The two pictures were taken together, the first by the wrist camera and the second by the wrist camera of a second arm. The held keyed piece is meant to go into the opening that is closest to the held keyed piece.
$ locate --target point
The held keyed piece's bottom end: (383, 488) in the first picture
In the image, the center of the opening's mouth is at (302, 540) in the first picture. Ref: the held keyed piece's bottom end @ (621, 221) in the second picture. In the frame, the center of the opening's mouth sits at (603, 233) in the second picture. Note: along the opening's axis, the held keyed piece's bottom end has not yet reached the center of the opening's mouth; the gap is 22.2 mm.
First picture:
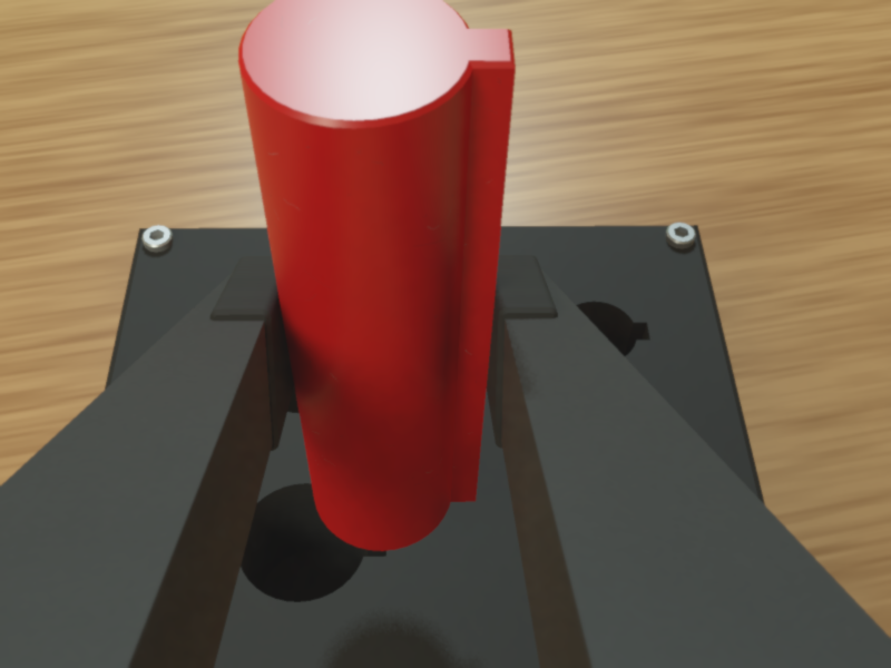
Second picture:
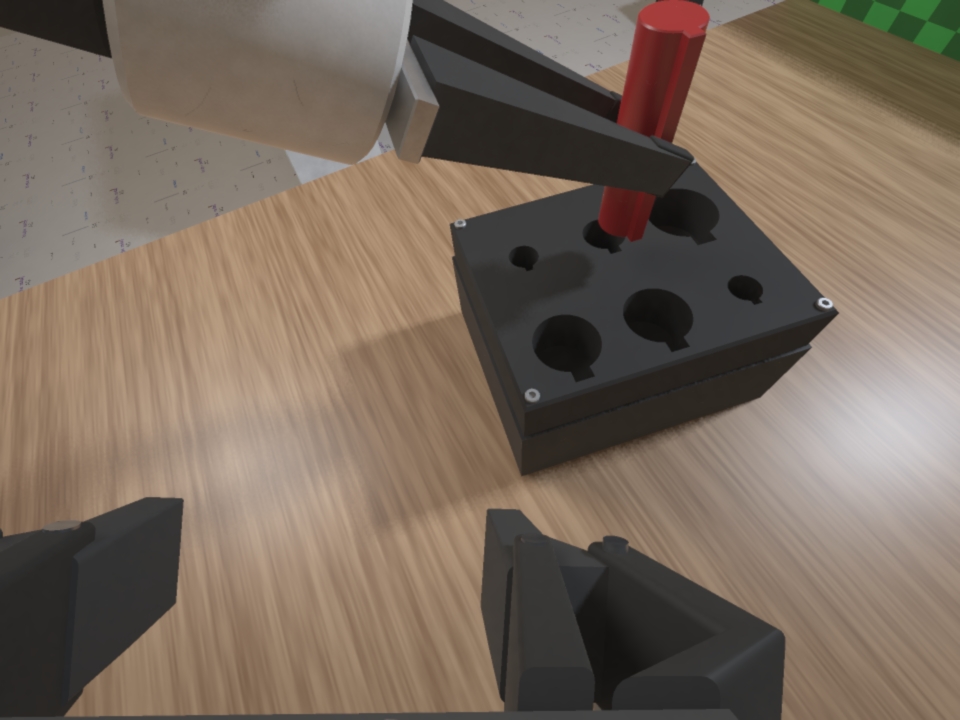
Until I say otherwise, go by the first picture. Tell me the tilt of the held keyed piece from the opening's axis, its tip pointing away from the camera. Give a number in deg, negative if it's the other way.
0
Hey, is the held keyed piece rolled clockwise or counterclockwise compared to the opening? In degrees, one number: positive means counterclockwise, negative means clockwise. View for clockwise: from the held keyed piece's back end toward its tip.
0
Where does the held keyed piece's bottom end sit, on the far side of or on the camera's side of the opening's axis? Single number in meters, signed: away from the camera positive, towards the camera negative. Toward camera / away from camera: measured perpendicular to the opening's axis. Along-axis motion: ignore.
-0.004
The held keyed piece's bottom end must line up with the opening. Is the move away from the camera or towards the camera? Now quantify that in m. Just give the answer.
0.004 m away
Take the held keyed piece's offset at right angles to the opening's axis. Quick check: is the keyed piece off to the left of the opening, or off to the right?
It's off to the right.
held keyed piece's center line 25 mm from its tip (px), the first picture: (378, 403)
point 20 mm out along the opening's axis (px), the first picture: (290, 486)
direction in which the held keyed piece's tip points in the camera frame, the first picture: [-0.02, 0.61, 0.80]
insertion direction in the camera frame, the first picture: [-0.02, 0.61, 0.80]
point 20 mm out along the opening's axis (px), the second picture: (610, 204)
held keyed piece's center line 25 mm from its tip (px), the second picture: (632, 177)
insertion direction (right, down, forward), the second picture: [0.08, 0.52, 0.85]
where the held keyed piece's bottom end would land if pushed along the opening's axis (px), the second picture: (613, 253)
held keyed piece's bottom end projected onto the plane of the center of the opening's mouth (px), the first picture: (387, 547)
